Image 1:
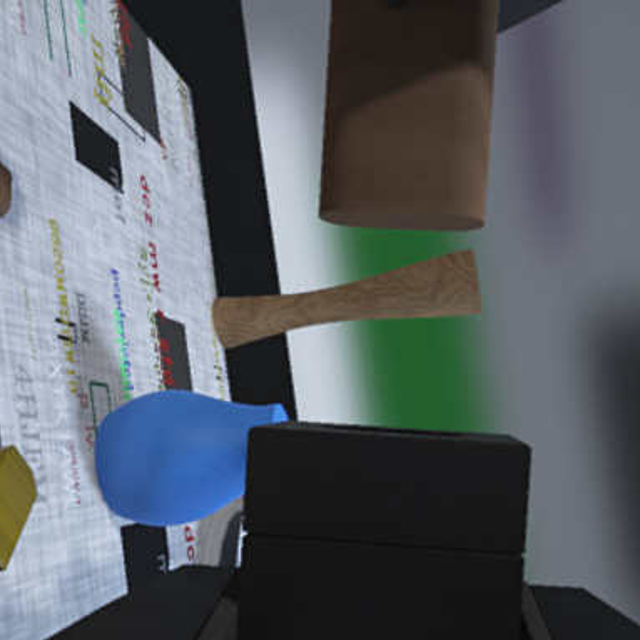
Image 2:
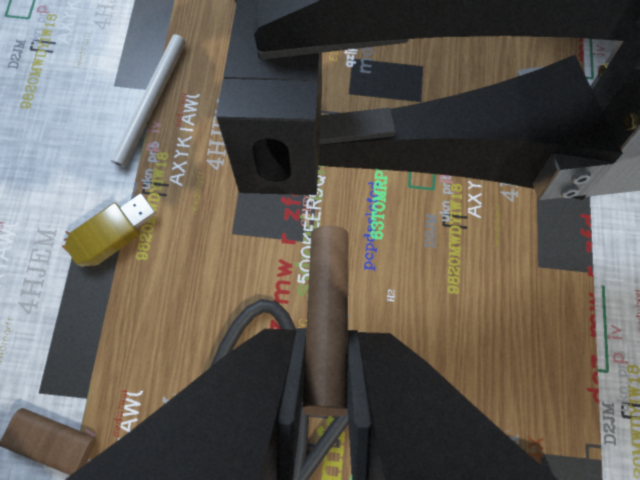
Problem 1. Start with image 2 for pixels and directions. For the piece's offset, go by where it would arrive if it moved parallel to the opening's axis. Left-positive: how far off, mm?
-14.9 mm

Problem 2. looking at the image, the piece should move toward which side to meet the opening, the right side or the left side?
the left side

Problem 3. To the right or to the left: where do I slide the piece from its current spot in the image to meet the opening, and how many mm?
To the left, 14.9 mm

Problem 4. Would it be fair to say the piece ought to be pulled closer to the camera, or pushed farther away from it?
pushed
